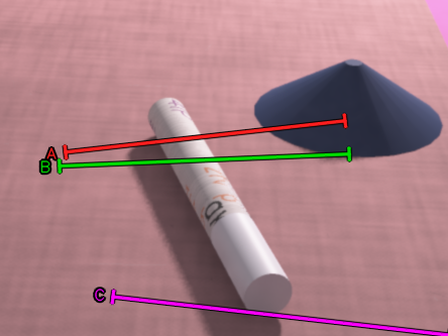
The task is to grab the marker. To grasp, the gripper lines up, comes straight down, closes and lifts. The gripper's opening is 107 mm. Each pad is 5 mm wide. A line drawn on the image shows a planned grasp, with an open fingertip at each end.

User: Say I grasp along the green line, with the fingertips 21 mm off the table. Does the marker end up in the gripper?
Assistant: No.
